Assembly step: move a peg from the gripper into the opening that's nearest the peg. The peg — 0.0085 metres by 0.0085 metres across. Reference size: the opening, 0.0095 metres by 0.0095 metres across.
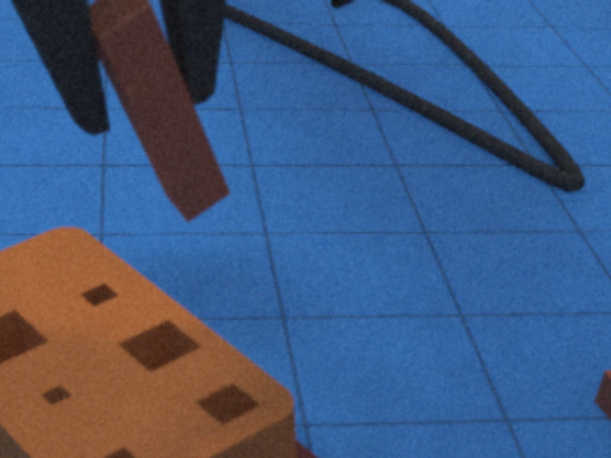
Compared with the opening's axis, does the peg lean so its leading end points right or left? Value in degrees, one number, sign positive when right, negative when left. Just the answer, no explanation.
+16
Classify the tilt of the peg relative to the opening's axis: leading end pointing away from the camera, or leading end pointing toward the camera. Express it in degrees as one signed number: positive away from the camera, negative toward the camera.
+11
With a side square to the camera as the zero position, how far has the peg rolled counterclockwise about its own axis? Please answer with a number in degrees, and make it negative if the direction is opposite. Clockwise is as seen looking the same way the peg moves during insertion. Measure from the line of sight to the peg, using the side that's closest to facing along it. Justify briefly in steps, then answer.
Across its leading end, its midline runs from [177, 211] to [220, 181]
Square to the camera, that would run from [176, 208] to [221, 184]
So it's rolled about 10° counterclockwise
So: +10
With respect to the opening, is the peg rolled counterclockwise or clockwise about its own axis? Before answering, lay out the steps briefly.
Across its leading end, its midline runs from [177, 211] to [220, 181]
Matched to the opening, that would run from [180, 213] to [218, 179]
So it's rolled about 10° clockwise
So: clockwise
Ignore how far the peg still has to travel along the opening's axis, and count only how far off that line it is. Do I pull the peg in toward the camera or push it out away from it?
Push it out away from the camera, 1.2 mm.
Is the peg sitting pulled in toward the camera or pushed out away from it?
Pulled in toward the camera, 1.2 mm.
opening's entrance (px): [227, 402]
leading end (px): [199, 196]
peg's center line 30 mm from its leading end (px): [119, 22]
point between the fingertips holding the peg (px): [145, 114]
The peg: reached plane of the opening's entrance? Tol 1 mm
no
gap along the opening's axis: 42.9 mm
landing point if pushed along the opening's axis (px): [224, 406]
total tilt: 19 deg
